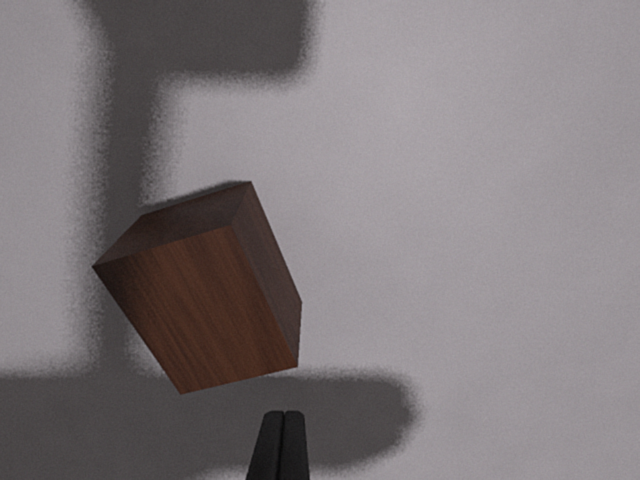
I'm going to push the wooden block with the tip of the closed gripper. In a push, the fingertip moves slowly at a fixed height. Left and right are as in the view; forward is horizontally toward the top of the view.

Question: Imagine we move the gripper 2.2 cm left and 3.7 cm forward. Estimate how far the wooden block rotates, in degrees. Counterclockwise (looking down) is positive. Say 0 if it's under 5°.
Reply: -25

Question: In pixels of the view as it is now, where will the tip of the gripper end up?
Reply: (195, 327)

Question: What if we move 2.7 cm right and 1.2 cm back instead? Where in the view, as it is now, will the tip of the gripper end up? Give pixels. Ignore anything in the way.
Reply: (371, 445)

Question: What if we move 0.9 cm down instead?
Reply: (287, 397)
